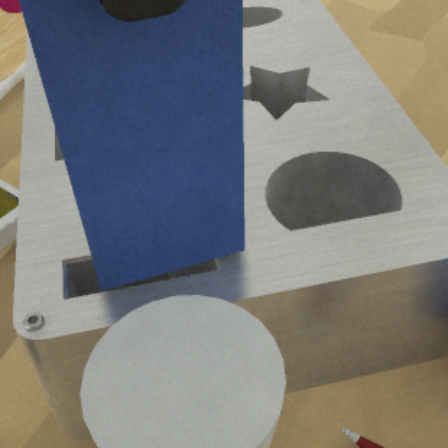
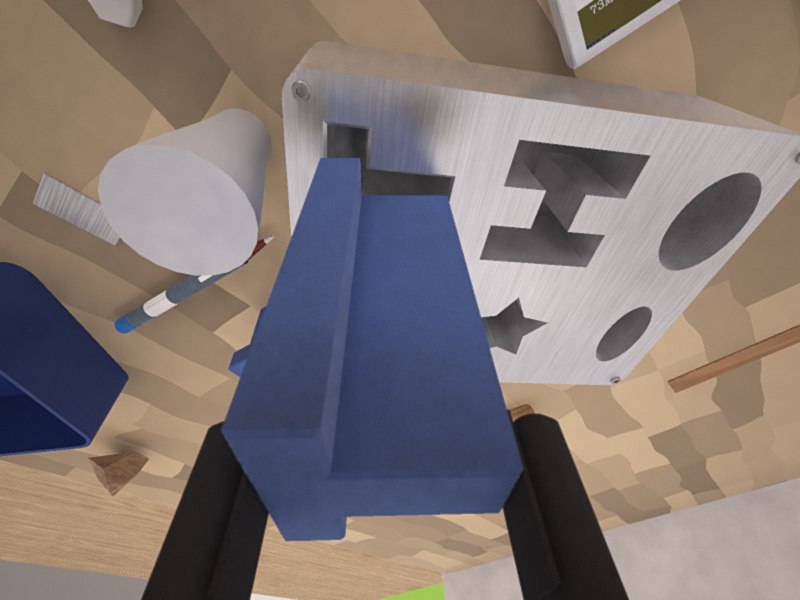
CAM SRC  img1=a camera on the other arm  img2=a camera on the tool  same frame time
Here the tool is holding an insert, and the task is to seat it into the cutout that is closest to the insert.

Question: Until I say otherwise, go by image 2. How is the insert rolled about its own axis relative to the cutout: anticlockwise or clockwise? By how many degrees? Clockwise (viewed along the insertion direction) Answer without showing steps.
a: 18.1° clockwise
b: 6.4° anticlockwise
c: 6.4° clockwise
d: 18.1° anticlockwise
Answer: b
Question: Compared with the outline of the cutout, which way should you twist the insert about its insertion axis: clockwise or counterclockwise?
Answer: Twist it clockwise.
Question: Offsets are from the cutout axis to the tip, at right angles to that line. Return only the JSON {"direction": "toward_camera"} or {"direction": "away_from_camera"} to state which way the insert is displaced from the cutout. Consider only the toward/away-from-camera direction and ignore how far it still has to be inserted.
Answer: {"direction": "away_from_camera"}
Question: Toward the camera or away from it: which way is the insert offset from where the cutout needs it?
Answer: Away
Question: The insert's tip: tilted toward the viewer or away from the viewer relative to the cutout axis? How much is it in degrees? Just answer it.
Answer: away, 0.5°
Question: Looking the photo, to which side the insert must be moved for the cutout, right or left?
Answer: Right
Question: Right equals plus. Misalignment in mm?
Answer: -1.0 mm
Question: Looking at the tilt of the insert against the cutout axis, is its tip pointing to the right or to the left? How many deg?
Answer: right, 2.2°
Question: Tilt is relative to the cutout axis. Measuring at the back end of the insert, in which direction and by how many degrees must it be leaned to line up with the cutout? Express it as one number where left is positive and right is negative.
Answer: -2.2°
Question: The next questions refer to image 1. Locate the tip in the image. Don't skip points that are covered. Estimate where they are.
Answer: (157, 220)
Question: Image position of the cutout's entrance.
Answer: (135, 229)
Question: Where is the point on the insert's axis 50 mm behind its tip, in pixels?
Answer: (134, 77)
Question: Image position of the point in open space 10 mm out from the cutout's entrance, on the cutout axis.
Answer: (130, 204)
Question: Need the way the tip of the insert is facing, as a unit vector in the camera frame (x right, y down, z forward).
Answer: [0.02, 0.72, 0.70]
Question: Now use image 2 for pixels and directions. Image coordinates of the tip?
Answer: (386, 216)
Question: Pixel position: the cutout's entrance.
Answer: (387, 196)
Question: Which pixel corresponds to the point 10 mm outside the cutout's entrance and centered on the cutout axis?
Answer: (389, 210)
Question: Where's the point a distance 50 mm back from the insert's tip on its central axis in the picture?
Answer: (386, 317)
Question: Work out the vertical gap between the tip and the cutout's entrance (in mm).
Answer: 1.6 mm
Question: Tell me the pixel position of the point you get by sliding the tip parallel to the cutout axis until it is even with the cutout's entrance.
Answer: (386, 214)
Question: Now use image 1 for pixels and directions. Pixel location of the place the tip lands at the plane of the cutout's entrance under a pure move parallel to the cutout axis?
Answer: (157, 224)
